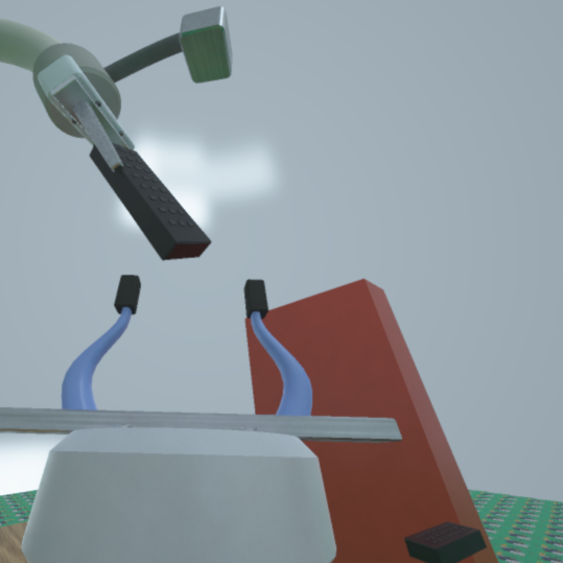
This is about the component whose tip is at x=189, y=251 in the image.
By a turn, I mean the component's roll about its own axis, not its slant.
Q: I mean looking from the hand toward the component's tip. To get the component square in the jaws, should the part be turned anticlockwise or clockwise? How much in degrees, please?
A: 27.6° anticlockwise
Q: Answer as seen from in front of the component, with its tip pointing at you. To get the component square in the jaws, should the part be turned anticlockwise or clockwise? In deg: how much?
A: 27.6° clockwise
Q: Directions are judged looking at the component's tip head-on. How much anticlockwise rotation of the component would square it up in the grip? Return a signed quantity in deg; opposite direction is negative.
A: -27.6
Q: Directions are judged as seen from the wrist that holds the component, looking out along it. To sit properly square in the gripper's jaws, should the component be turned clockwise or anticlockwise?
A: Anticlockwise
